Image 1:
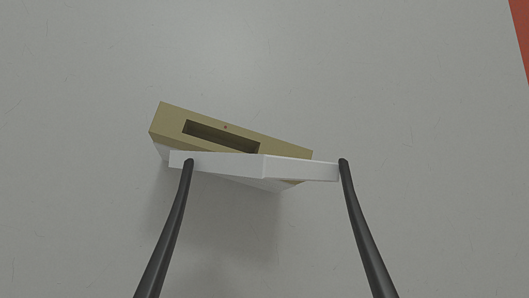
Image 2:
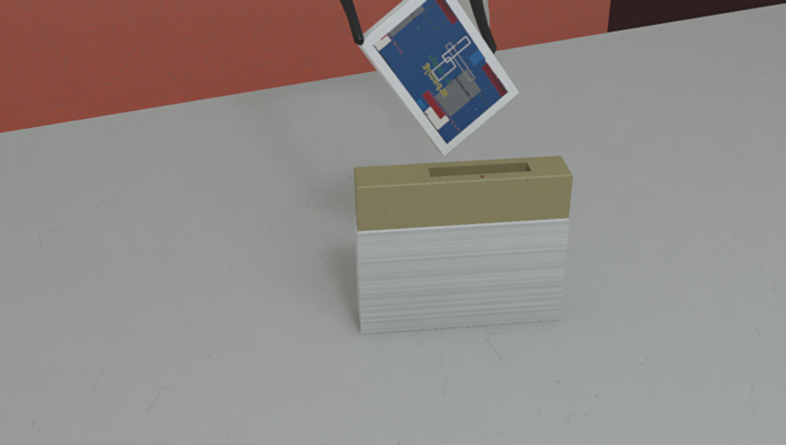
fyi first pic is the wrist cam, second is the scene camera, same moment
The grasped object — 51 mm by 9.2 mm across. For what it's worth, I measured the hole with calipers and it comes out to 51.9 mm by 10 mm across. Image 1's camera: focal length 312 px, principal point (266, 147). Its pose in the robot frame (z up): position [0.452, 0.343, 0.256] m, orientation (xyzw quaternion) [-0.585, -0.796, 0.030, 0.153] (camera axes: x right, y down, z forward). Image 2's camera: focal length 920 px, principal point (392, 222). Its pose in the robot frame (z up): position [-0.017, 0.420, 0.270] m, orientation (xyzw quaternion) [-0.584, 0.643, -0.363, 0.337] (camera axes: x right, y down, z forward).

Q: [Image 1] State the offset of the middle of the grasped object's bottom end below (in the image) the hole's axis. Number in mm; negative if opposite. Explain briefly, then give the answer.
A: Leading end at (208, 161), hole at (222, 137)
Gap along the axis ≈ 15.9 mm
Pushed straight in, it lands at (207, 166)
Its miss has a component of 29.2 px toward the bottom of the picture
Scale that way ≈ 1.49 px/mm
Offset = 29.2 / 1.49 = 19.6 mm
Answer: 19.6
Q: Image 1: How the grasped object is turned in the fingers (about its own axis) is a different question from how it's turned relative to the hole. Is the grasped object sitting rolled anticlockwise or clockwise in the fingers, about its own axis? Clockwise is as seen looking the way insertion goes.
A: clockwise
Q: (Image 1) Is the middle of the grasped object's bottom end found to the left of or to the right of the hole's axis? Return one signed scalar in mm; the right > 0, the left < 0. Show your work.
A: Leading end at (208, 161), hole at (222, 137)
Gap along the axis ≈ 15.9 mm
Pushed straight in, it lands at (207, 166)
Its miss has a component of 13.4 px to the left
Scale that way ≈ 1.54 px/mm
Offset = 13.4 / 1.54 = 8.7 mm
Answer: -8.7
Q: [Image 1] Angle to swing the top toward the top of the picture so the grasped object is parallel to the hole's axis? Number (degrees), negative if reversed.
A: 10
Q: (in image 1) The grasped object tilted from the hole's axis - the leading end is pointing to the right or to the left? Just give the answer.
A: left
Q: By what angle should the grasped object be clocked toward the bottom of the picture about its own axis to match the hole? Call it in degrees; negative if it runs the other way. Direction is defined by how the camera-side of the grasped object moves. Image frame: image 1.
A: -16
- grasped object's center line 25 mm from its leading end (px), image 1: (234, 164)
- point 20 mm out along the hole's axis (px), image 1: (224, 129)
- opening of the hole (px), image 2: (479, 169)
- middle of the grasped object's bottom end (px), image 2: (479, 123)
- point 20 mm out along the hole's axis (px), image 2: (480, 133)
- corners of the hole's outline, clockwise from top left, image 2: (427, 168), (527, 162), (531, 171), (430, 177)
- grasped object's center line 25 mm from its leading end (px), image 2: (453, 87)
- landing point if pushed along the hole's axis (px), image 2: (478, 150)
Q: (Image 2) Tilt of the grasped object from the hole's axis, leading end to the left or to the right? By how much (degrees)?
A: 34° right
